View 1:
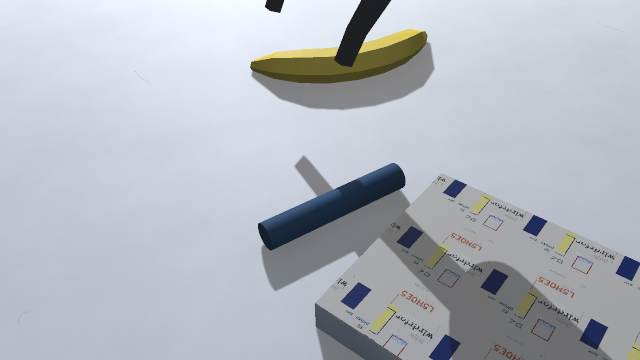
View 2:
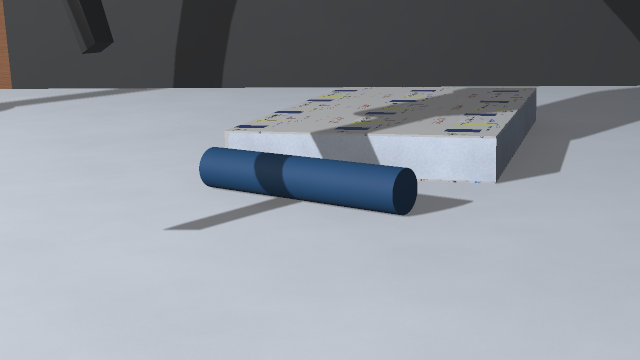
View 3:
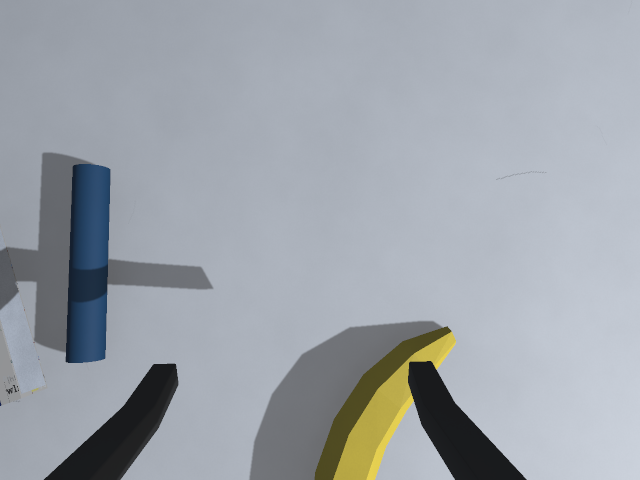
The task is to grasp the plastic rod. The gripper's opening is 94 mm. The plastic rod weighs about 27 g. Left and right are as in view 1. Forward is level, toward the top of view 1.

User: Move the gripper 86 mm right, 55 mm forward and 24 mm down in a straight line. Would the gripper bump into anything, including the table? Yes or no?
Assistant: No
